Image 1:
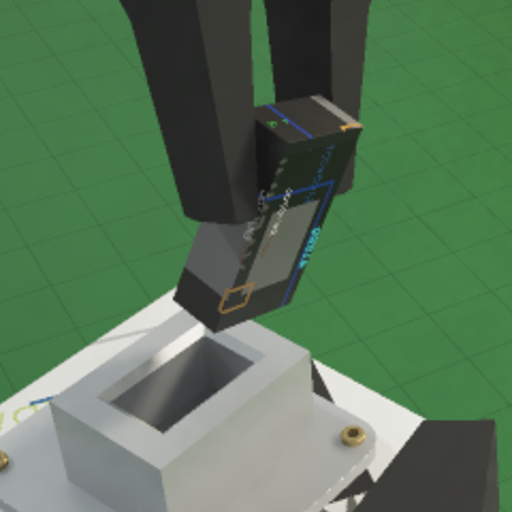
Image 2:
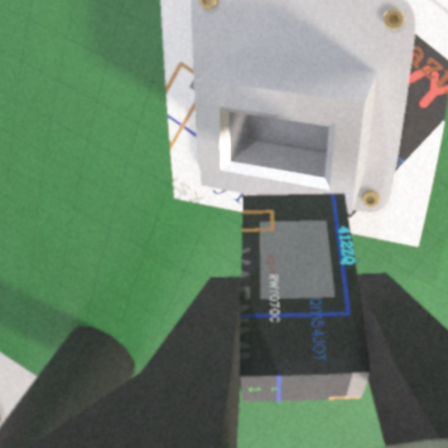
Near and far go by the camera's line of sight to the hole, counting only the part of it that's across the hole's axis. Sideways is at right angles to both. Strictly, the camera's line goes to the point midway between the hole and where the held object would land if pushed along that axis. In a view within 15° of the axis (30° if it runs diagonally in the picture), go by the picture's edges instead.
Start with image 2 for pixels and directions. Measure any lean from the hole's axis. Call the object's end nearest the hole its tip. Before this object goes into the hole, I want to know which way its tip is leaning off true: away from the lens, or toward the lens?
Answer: Toward the lens
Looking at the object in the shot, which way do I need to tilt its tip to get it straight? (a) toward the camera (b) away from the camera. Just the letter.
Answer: b
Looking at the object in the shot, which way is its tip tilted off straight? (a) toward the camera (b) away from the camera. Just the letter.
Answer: a
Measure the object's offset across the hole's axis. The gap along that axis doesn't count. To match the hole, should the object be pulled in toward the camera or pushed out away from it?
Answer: Pulled in
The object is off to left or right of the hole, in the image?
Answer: Right
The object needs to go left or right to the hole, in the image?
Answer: Left
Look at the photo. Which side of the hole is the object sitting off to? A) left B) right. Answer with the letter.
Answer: B
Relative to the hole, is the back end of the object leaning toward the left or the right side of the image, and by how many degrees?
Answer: Toward the right side, 22 degrees
